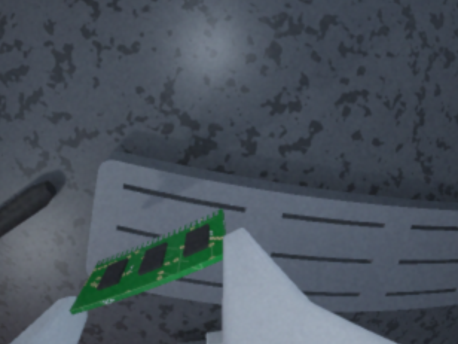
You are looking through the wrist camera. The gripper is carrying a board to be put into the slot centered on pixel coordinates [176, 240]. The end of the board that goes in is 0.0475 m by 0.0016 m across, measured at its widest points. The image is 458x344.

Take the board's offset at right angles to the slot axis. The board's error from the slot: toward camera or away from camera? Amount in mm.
Toward camera, 10.8 mm.
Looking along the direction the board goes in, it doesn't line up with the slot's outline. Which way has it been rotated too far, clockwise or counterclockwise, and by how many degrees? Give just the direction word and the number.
counterclockwise 39
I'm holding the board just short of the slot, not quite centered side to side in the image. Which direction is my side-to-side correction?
Rightward.
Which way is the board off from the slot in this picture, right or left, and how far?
Left, 6.5 mm
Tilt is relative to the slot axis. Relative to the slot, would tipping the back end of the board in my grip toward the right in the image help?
Yes
